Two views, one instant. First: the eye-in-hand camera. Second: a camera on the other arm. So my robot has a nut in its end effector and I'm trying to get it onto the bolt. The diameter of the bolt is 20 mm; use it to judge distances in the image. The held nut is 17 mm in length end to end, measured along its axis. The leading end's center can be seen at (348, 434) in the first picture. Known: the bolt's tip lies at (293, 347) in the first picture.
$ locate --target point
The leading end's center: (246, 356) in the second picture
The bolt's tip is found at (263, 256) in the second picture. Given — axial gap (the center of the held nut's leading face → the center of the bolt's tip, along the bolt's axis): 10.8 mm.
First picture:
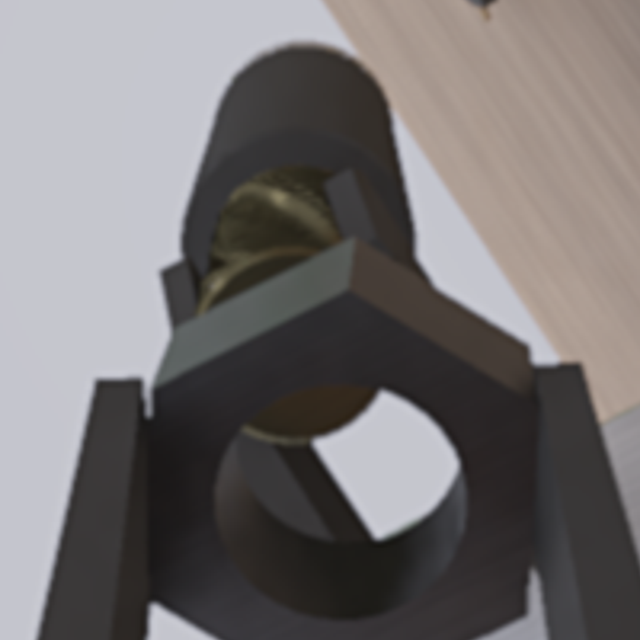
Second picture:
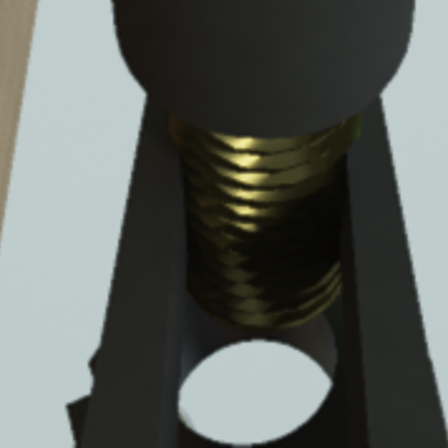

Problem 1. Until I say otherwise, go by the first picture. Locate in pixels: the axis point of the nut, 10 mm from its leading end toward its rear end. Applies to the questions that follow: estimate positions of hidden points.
(343, 473)

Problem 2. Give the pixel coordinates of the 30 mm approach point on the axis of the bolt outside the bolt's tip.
(288, 442)

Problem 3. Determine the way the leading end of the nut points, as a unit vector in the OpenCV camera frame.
[0.02, -0.22, 0.98]

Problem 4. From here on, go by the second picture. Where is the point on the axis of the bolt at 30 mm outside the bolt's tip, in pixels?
(263, 371)

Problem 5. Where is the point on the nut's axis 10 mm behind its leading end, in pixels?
(252, 394)

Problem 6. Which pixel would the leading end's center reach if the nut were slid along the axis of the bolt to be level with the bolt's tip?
(245, 313)

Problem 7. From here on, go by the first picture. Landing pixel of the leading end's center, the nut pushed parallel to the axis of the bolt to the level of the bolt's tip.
(346, 400)

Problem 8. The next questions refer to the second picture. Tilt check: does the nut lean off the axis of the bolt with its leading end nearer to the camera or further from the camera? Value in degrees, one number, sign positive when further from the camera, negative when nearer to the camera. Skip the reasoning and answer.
1.0

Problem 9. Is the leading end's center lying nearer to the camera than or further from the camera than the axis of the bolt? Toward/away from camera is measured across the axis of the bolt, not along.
Nearer

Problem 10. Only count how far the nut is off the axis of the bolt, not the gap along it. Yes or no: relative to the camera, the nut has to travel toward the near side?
No

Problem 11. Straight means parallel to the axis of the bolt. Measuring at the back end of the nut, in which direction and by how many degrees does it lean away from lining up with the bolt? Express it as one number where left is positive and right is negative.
-3.8°

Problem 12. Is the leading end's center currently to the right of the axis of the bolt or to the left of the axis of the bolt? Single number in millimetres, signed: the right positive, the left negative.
-2.1

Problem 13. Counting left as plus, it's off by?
2.1 mm
